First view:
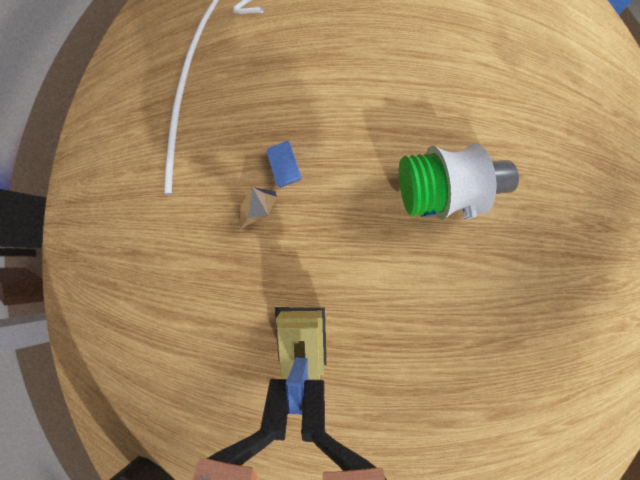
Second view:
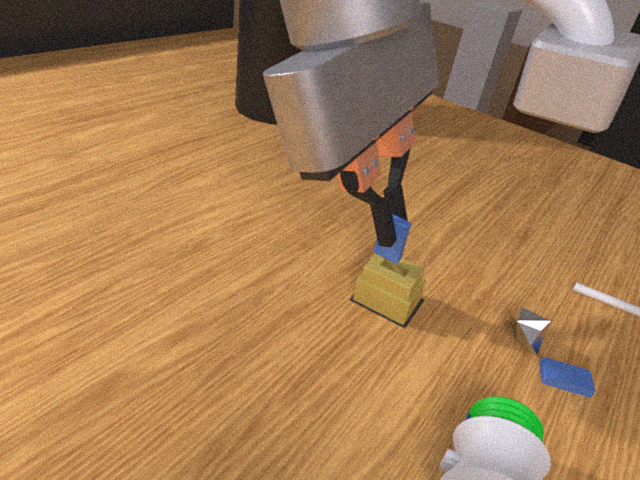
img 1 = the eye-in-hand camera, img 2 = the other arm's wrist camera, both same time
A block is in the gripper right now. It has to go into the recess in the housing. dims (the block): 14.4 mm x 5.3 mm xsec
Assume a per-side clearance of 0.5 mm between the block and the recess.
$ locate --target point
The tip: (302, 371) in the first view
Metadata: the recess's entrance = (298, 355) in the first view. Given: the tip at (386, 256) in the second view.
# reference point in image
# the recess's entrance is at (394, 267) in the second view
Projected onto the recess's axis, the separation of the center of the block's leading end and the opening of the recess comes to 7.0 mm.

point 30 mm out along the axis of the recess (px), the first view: (291, 386)
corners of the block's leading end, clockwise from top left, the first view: (297, 358), (306, 358), (306, 383), (298, 382)
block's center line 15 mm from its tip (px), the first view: (297, 386)
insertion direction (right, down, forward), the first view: [0.01, 0.05, 1.00]
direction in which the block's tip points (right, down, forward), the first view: [0.06, 0.06, 1.00]
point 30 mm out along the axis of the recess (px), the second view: (404, 225)
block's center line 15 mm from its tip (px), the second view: (392, 235)
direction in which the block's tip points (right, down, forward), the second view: [-0.11, 0.76, 0.65]
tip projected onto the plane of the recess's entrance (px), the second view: (384, 265)
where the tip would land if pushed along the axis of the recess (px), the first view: (303, 364)

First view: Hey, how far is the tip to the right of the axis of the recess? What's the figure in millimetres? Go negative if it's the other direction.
3.1

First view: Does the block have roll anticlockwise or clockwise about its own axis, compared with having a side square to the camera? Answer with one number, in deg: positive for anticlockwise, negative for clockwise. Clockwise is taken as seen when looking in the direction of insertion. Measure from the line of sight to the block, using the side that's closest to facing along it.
16

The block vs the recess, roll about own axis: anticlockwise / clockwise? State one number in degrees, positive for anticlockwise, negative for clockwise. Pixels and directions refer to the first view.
-1

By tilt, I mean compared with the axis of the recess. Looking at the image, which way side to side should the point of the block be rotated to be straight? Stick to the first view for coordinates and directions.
Left

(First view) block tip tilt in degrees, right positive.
3

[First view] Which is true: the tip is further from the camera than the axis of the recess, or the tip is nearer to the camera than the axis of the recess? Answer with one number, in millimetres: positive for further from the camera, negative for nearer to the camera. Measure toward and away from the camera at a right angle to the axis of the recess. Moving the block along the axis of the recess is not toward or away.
4.4

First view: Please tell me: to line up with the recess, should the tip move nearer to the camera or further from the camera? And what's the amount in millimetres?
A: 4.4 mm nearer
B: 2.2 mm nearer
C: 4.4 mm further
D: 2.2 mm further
A

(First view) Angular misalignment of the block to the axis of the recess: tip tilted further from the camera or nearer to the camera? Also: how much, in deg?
0°

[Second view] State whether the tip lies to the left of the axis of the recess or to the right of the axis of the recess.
left

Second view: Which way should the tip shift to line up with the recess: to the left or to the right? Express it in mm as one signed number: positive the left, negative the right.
-5.4
